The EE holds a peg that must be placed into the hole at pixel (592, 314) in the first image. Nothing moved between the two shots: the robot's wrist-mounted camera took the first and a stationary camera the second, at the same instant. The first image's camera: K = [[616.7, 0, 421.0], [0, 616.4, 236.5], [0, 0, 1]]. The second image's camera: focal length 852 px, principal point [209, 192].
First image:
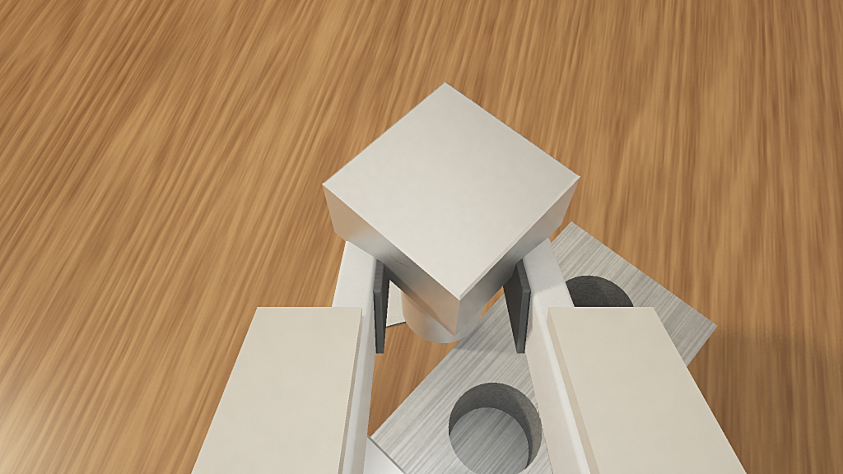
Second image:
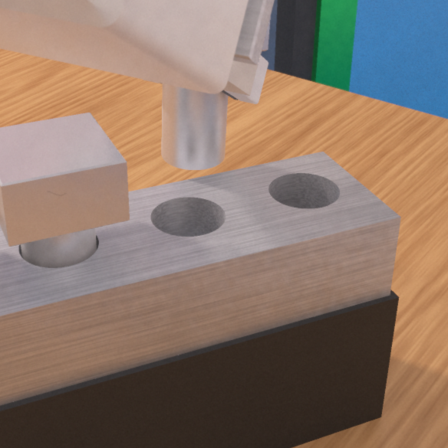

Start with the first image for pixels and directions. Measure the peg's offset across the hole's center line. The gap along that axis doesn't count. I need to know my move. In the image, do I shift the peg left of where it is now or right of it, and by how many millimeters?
Right of it, 39.3 mm

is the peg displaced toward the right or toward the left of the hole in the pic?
toward the left

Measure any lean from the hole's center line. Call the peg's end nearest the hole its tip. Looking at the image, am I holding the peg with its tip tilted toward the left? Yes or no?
Yes
